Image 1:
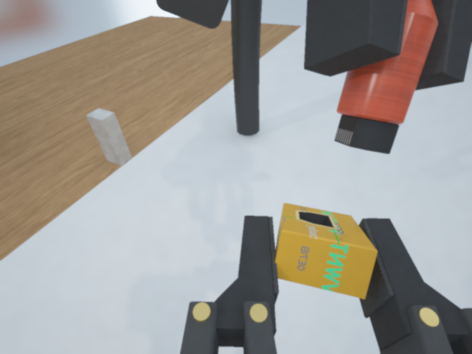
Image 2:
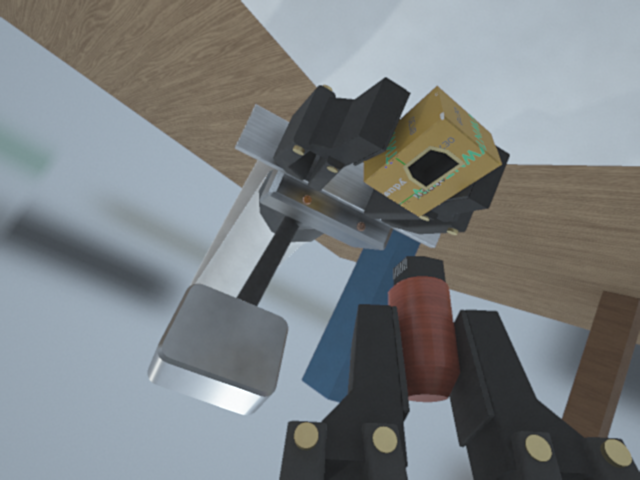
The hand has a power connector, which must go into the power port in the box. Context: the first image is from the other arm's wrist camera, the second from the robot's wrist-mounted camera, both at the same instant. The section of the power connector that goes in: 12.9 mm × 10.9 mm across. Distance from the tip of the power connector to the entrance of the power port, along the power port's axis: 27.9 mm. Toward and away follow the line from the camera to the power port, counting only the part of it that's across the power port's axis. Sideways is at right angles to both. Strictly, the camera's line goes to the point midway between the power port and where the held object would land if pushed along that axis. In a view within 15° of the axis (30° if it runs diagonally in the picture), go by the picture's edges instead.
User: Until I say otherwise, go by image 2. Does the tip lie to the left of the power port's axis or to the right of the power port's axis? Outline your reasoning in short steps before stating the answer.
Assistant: Tip at [415, 265], power port at [430, 167]
Gap along the axis ≈ 27.9 mm
Pushed straight in, it lands at [408, 199]
Its miss has a component of 26.5 px to the left
Scale that way ≈ 3.1 px/mm
Offset = 26.5 / 3.1 = 8.5 mm
Final answer: left

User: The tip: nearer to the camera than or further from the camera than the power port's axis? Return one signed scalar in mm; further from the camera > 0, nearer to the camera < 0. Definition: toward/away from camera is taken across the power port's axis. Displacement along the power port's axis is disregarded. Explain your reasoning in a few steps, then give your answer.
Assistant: Image 2: tip at [415, 265], power port at [430, 167]
Image 1: tip at [358, 146], power port at [314, 218]
Let g be the gap along the axis, d the offset away from image 2's camera, and s the offset to the right in image 2
s ≈ -8.6 mm
In image 2 it looks 28.2 mm out along the axis: 0.68 g + 0.73 d + 0.04 s = 28.2
In image 1 it looks 22.9 mm out along the axis: 0.96 g - 0.13 d + 0.25 s = 22.9
Solving: g = 27.9 mm, d = 13.1 mm
Final answer: 13.1

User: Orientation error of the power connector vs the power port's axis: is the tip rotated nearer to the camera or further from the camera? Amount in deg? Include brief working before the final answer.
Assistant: If it were straight, the power connector would be seen about 57° from end-on
It's seen about 62° from end-on
Its tail end leans 62 - 57 = 5° further from the camera, so its tip points nearer to the camera
Final answer: nearer, 5°

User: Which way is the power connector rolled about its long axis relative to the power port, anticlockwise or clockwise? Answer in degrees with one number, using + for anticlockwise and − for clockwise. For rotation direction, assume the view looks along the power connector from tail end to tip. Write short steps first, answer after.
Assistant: Across its tip, its midline runs from [399, 262] to [431, 268]
Matched to the power port, that would run from [403, 259] to [427, 271]
So it's rolled about 19° anticlockwise
Final answer: 19
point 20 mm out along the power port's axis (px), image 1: [326, 164]
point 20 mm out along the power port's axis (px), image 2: [438, 214]
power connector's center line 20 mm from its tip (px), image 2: [420, 329]
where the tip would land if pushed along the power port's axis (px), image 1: [337, 236]
